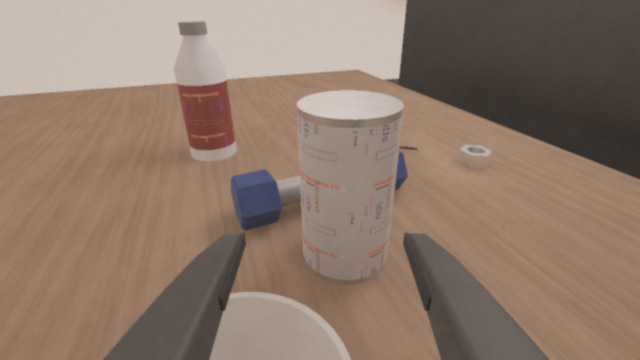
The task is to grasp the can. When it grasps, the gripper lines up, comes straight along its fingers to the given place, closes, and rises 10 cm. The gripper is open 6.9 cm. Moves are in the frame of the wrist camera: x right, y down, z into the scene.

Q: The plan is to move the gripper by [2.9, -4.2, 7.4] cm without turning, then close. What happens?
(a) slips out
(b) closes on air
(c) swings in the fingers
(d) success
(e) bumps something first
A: e

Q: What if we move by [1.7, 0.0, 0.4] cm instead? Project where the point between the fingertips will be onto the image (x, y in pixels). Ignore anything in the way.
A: [362, 237]

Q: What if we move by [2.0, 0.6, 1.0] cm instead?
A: [367, 246]

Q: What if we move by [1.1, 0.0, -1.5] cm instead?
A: [352, 245]

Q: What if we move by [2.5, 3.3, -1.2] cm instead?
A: [388, 326]
